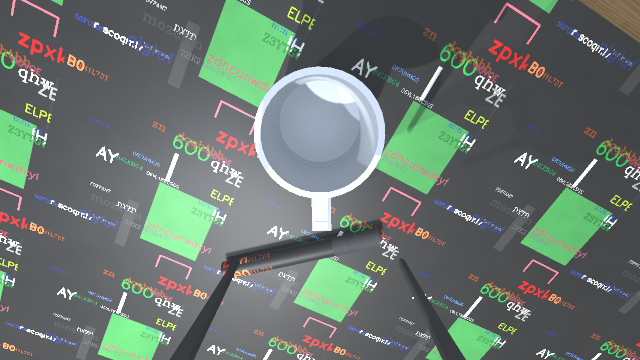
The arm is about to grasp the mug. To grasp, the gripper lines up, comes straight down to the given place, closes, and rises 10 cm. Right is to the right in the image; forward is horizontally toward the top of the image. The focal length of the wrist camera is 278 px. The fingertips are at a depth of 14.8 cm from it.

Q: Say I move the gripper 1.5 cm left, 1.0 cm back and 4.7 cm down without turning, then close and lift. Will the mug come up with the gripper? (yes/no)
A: no

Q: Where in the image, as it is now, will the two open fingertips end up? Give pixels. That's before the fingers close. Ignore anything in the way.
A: (236, 234) and (357, 234)

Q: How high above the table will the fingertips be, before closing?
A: 4.8 cm
